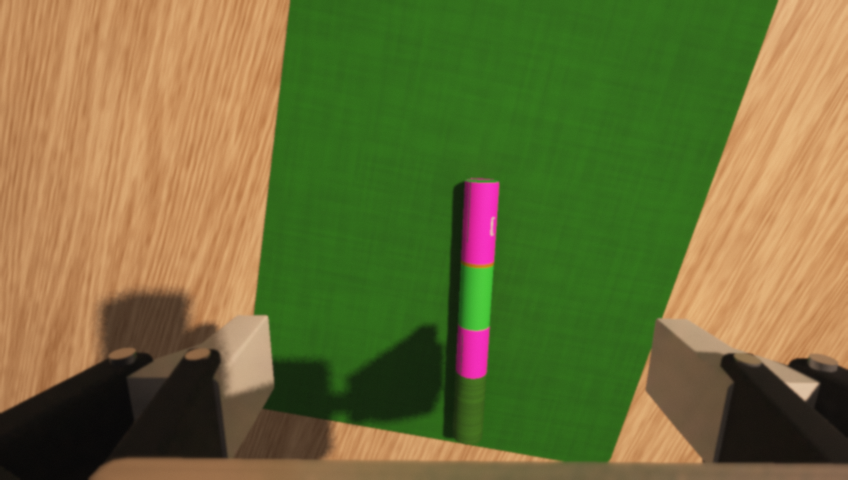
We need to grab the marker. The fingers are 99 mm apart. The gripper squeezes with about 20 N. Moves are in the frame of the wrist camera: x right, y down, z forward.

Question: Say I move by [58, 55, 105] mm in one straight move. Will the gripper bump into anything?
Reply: No.

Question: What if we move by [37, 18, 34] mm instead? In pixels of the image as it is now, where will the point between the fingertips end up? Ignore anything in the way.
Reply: [564, 384]

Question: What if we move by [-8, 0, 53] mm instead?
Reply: [427, 319]

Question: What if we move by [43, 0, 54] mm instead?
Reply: [562, 319]

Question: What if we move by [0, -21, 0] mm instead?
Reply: [460, 273]

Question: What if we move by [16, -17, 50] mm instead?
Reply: [494, 275]

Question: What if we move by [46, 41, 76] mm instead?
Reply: [554, 407]

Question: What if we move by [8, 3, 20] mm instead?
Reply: [482, 349]
